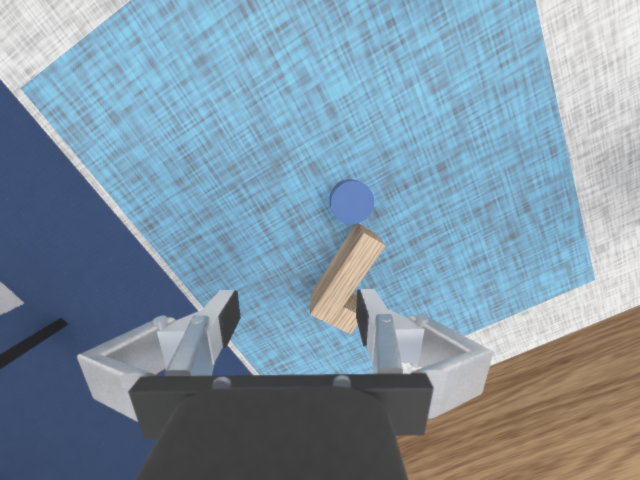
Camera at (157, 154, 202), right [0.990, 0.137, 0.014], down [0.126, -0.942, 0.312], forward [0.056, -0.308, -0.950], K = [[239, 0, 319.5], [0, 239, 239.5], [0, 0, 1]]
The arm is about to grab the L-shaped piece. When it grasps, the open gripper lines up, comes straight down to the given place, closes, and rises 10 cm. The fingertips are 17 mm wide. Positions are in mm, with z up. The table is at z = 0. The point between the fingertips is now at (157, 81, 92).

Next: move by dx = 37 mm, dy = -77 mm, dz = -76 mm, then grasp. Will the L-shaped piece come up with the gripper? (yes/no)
no

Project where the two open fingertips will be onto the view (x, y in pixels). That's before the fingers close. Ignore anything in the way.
(301, 333) and (367, 332)

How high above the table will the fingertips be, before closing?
16 mm
